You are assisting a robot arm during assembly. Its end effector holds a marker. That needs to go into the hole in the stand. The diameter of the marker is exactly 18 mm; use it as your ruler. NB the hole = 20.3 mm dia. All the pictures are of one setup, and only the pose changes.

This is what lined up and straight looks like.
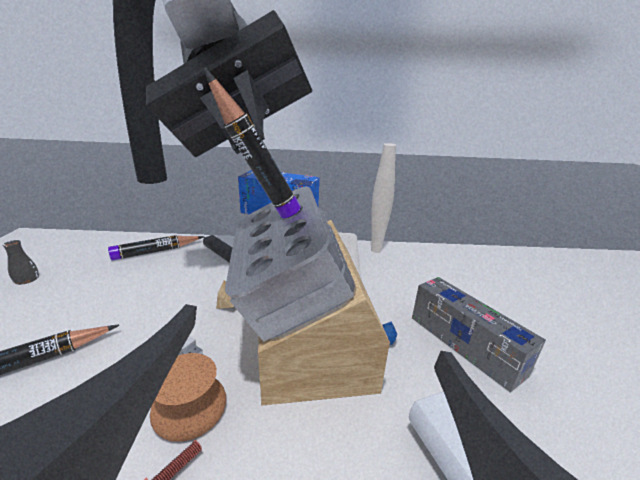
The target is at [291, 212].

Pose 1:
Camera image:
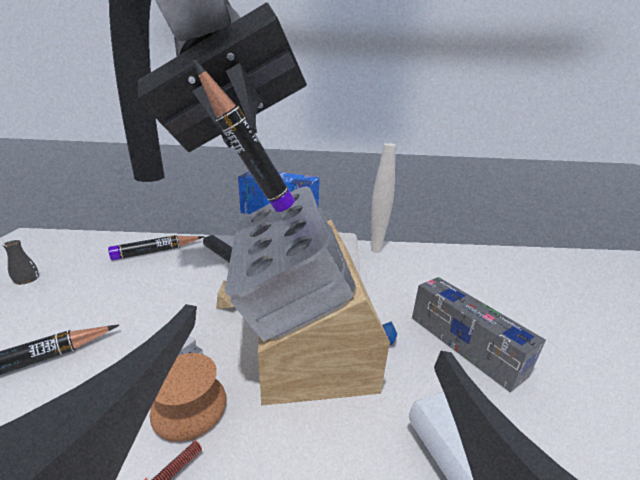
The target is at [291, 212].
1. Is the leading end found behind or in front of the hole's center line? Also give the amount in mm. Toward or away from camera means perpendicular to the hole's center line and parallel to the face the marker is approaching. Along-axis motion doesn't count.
behind, 1.2 mm
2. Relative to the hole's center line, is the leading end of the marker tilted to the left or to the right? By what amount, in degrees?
right, 0.9 degrees
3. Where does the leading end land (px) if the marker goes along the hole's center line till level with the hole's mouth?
[289, 213]
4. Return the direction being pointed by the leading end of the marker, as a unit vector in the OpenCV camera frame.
[0.45, 0.75, 0.48]

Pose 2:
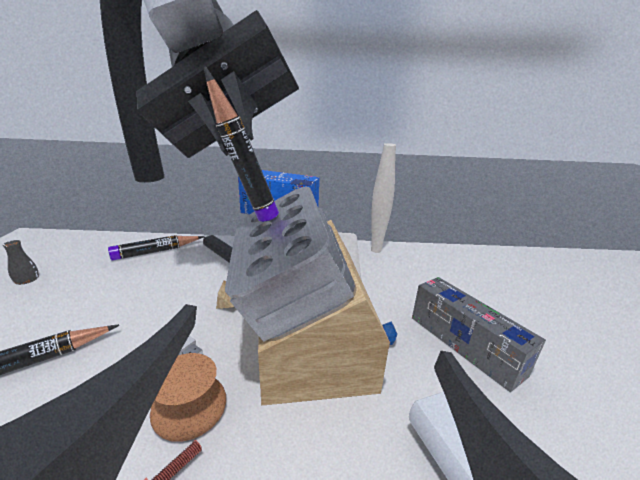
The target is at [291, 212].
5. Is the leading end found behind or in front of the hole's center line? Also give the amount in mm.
behind, 11.4 mm
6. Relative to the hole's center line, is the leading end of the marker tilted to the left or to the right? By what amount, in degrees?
left, 9.1 degrees
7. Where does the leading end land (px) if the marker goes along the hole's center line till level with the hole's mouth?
[270, 219]
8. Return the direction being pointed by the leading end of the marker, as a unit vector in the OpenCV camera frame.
[0.30, 0.83, 0.46]

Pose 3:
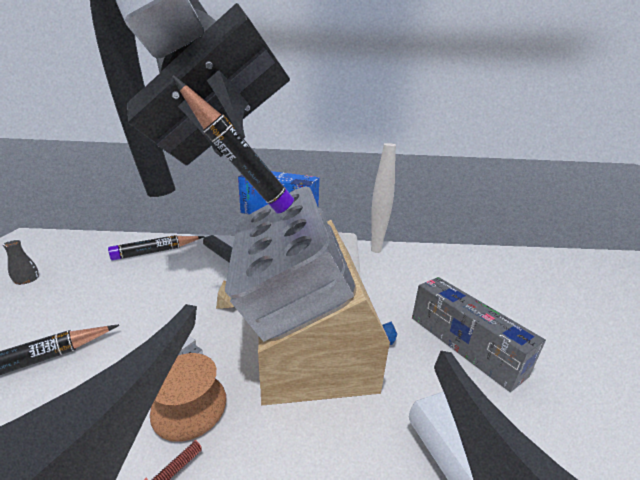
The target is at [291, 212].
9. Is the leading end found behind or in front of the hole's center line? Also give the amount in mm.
behind, 1.1 mm
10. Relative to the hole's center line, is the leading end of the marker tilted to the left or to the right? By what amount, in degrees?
right, 9.3 degrees
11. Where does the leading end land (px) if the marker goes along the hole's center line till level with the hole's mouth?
[289, 213]
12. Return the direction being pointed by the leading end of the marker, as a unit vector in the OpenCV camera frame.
[0.58, 0.68, 0.46]

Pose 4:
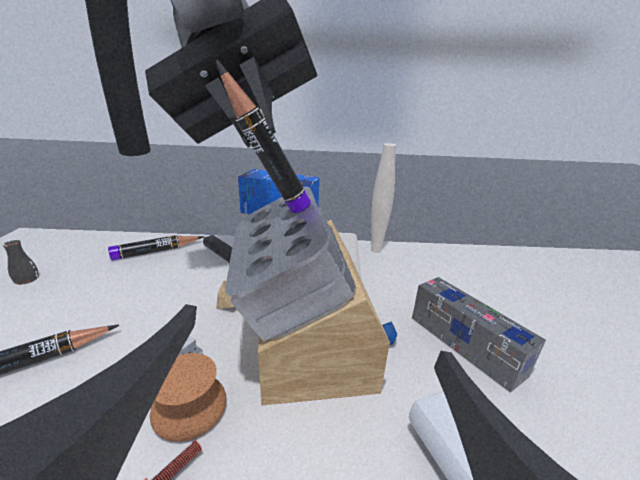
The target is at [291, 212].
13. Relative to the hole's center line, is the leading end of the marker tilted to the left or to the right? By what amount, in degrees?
0.0 degrees
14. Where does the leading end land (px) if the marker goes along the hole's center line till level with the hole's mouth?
[301, 207]
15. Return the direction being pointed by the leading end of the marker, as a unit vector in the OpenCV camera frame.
[0.45, 0.77, 0.46]

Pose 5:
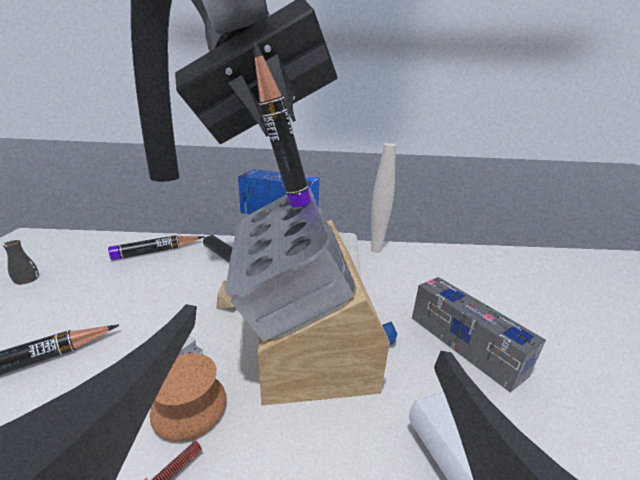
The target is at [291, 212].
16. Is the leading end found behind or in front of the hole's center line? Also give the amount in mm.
behind, 3.0 mm
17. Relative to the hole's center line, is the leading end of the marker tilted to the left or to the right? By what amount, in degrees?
left, 13.1 degrees
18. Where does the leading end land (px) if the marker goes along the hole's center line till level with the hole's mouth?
[302, 205]
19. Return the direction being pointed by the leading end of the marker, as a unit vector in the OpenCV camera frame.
[0.23, 0.85, 0.47]

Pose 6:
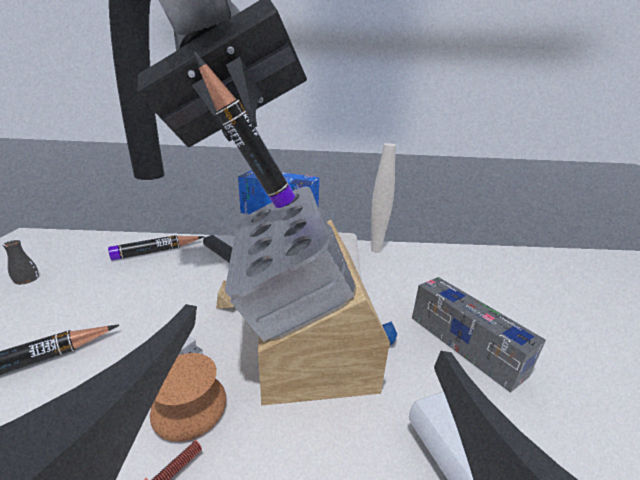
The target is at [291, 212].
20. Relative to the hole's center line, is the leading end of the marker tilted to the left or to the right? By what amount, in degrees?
right, 0.4 degrees
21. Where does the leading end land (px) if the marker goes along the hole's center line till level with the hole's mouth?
[292, 212]
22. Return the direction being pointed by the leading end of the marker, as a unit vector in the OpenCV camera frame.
[0.45, 0.76, 0.46]

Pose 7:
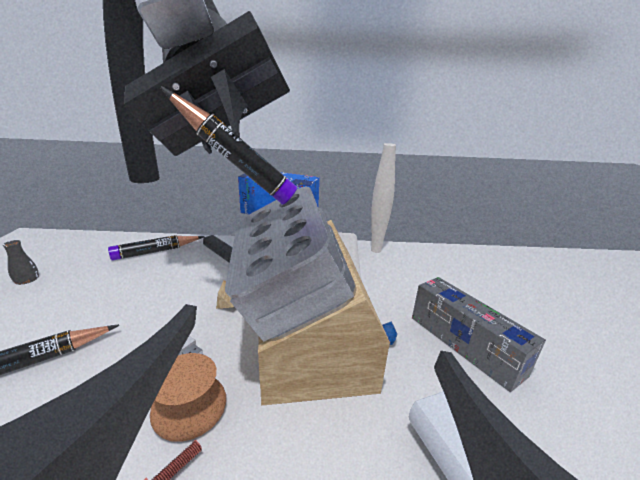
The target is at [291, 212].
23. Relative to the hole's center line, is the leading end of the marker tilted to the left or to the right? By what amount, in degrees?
right, 19.2 degrees
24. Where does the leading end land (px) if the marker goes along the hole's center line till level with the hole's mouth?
[297, 209]
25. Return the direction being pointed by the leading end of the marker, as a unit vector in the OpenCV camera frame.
[0.74, 0.61, 0.30]
